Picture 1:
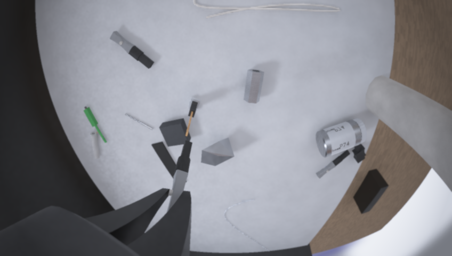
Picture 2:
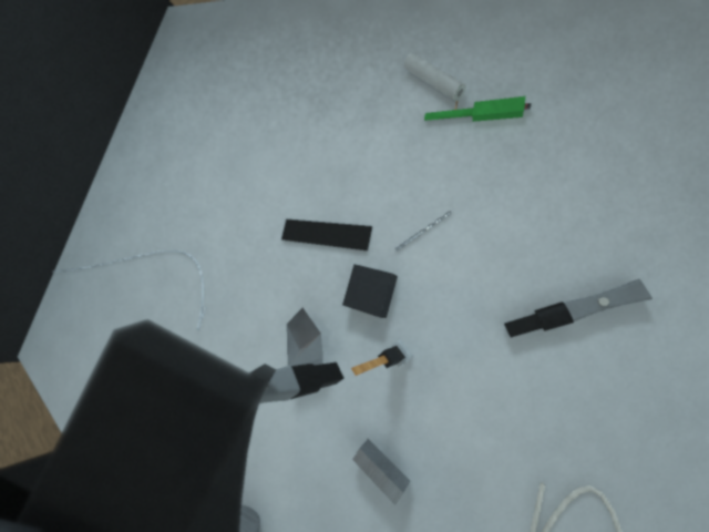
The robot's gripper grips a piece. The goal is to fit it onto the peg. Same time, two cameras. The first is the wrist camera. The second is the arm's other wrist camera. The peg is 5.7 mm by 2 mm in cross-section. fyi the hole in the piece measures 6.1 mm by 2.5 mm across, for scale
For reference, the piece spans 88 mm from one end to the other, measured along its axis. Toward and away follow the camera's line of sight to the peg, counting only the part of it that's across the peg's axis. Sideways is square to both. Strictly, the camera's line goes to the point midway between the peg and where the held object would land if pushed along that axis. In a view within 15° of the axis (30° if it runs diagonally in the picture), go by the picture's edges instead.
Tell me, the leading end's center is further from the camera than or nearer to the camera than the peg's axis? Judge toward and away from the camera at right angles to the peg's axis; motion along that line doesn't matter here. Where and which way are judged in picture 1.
Further
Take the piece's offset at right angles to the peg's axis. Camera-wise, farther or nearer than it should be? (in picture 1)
Farther
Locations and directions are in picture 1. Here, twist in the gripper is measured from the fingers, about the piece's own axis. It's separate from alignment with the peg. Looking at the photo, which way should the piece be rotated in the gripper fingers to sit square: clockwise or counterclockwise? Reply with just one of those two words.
counterclockwise
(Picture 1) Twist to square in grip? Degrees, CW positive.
-26°
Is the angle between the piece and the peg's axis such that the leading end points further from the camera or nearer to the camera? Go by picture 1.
Nearer
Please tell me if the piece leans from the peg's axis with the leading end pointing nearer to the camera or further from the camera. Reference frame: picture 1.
Nearer
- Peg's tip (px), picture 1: [186, 134]
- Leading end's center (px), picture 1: [187, 144]
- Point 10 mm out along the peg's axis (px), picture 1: [185, 139]
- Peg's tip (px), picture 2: [354, 371]
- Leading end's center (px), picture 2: [336, 372]
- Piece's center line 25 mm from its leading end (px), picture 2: [310, 378]
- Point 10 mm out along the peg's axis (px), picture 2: [346, 374]
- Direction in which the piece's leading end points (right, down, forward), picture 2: [0.53, 0.19, 0.83]
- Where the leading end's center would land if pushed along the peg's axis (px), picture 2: [346, 369]
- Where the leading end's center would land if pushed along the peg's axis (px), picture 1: [189, 137]
